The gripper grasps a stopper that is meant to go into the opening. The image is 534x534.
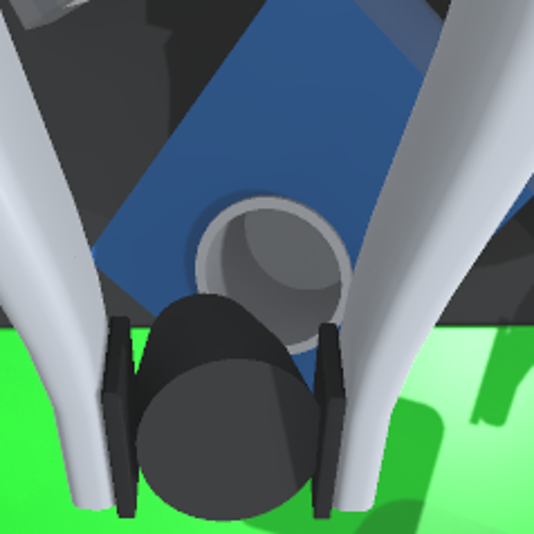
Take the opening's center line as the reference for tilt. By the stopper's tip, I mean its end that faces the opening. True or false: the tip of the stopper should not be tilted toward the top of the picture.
True
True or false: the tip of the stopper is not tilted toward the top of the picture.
False
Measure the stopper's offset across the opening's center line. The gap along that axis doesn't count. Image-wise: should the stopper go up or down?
Up
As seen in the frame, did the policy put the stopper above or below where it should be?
Below
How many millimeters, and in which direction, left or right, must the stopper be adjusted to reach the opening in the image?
5.5 mm, right
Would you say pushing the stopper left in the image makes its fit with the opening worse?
Yes
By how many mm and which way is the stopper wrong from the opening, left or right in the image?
5.5 mm left
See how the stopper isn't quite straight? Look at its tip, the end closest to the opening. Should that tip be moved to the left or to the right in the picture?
Right
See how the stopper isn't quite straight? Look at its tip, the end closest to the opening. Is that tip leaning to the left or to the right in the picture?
Left
